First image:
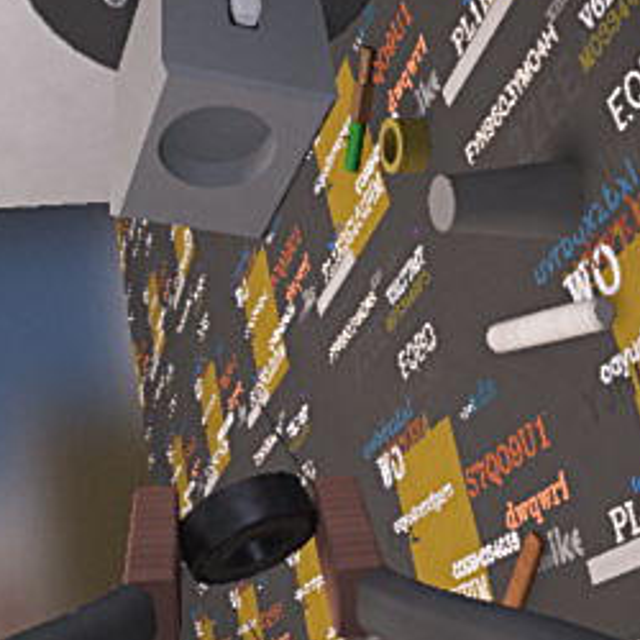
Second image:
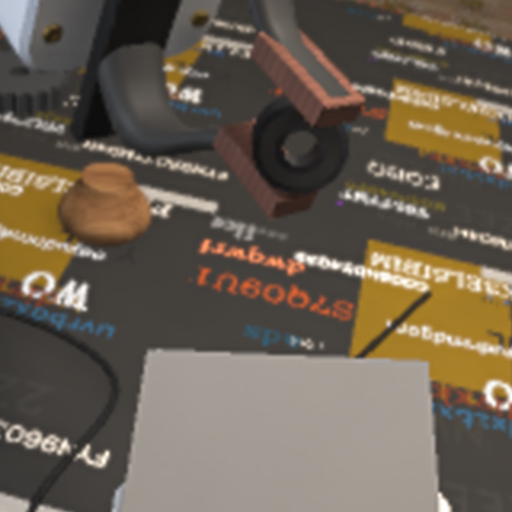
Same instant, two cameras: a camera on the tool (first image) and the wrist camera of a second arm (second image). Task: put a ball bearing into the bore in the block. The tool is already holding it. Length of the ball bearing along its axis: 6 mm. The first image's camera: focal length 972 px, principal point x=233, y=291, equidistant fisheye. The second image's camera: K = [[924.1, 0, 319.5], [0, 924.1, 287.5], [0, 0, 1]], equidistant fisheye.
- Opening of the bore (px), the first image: x=216, y=148
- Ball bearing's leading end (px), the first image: x=239, y=512
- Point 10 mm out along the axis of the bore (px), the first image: x=219, y=194
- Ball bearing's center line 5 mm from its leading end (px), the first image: x=254, y=544
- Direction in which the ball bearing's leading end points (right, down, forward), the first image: [-0.40, -0.72, 0.56]
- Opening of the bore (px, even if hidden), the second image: x=261, y=407
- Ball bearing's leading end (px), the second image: x=301, y=148
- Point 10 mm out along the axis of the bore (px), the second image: x=265, y=353
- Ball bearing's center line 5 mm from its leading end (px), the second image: x=298, y=140
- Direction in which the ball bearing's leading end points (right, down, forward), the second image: [0.14, 0.46, -0.88]
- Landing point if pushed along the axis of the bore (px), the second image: x=291, y=414
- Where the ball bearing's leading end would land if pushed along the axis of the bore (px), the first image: x=217, y=167

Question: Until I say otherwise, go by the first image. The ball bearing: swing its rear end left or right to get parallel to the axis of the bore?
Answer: Left

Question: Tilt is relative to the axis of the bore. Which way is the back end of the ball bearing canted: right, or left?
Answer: It's canted right.

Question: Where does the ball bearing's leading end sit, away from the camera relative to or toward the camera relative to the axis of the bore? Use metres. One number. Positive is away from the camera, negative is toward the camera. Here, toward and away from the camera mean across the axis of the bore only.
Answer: 0.0045

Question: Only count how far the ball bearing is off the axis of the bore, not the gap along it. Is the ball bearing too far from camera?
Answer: Yes

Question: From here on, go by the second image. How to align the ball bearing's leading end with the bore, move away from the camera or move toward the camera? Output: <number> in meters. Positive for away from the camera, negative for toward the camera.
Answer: -0.0013
